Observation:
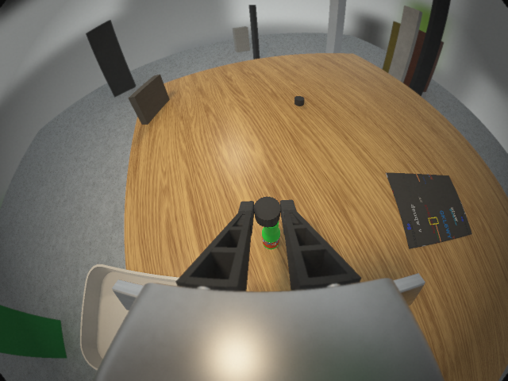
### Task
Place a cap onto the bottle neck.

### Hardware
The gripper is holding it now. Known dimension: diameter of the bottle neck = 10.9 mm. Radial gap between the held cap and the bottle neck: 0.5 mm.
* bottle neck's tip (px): x=271, y=221
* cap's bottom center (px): x=267, y=215
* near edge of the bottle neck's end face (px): x=271, y=228
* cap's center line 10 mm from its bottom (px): x=267, y=208
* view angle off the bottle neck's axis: 24.4°
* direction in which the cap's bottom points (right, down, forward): [0.07, 0.55, 0.83]
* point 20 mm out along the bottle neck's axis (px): x=271, y=207
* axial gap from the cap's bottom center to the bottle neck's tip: 11.2 mm
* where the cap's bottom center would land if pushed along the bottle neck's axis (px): x=267, y=222
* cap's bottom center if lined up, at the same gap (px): x=271, y=214
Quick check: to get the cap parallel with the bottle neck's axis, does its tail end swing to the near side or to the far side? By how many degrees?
0.0°
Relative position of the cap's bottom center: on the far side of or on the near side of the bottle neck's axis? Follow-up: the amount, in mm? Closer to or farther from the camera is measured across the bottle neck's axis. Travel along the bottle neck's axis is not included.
1.2 mm to the near side
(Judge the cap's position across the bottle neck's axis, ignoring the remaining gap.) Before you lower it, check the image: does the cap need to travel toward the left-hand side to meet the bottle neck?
No
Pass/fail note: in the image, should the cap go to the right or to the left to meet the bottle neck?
To the right
